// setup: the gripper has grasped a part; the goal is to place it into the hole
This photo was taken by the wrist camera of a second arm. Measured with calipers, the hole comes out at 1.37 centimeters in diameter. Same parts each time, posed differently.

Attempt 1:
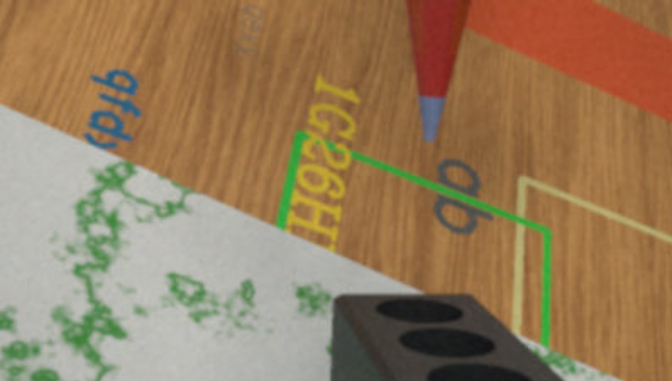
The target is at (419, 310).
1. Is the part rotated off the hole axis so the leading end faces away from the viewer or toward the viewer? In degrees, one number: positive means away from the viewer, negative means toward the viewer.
4
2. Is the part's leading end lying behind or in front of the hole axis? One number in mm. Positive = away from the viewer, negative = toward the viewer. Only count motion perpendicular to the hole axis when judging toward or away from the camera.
-4.8
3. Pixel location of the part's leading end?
(429, 140)
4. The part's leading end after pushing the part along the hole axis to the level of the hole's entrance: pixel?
(417, 319)

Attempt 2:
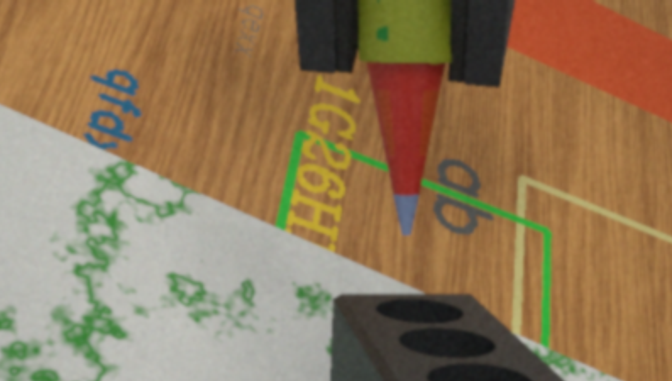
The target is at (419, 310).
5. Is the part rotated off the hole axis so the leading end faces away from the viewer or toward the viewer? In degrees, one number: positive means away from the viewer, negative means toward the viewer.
-1
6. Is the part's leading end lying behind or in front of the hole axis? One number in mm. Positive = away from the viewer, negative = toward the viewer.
-0.5
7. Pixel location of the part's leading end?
(406, 234)
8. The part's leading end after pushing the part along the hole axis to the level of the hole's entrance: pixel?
(401, 310)

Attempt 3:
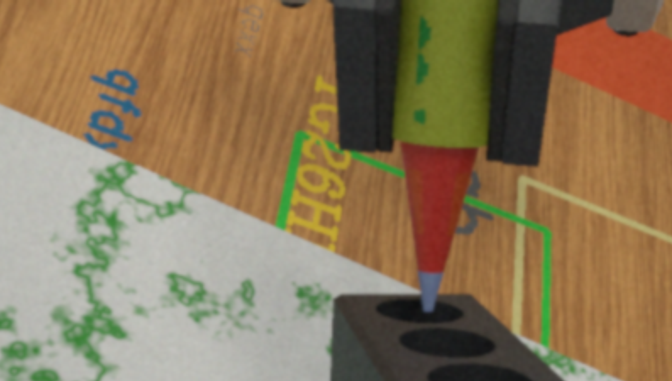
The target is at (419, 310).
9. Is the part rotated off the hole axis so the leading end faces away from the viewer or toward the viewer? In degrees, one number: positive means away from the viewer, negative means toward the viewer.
0
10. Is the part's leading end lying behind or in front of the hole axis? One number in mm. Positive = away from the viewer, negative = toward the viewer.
-6.4
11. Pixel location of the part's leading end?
(427, 310)
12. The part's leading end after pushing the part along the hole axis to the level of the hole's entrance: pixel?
(427, 323)

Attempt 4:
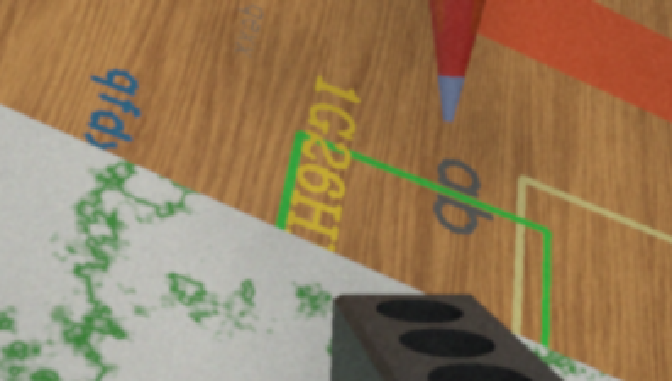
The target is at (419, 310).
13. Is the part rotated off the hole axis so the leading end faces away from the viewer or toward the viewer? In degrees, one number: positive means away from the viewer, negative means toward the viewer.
0
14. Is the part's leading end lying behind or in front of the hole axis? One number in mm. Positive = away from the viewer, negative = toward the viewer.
-1.2
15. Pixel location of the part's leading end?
(448, 121)
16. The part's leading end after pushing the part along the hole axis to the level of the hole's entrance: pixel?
(434, 313)
